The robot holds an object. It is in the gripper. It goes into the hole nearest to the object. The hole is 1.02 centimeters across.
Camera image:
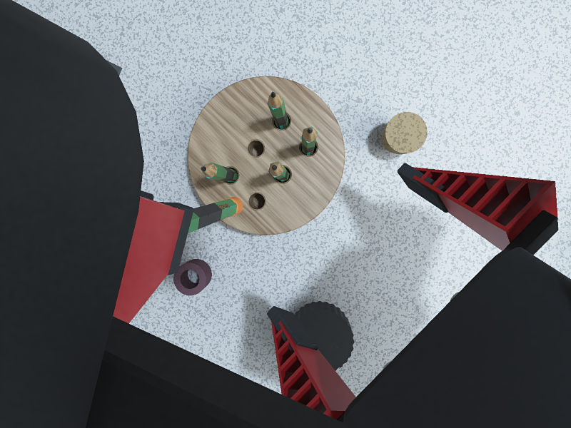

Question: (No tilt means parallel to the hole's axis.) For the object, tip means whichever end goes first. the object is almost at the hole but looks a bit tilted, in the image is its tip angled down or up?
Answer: its tip is angled up.
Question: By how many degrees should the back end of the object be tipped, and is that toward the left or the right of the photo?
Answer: 8°, toward the right.
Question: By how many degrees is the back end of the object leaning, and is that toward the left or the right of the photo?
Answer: 8°, toward the left.
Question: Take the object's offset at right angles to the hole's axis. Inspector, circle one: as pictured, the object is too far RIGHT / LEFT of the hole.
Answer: Left
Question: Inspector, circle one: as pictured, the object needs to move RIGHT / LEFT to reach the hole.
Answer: Right
